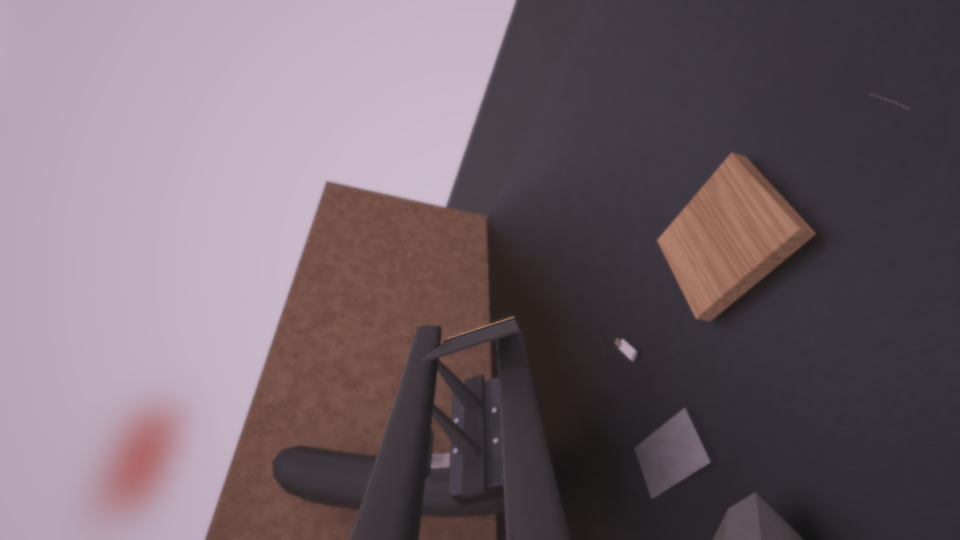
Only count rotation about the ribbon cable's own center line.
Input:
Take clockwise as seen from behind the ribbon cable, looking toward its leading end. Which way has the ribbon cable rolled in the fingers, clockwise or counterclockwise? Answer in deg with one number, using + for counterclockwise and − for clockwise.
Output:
18
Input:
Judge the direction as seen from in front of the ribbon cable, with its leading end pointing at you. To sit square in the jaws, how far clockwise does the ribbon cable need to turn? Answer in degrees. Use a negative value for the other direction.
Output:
-18
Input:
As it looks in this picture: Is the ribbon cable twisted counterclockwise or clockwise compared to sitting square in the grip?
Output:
counterclockwise
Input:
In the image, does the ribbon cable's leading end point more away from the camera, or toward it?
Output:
away
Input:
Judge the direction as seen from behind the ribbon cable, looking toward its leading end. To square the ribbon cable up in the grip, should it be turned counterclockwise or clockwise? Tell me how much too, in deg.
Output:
clockwise, 18°
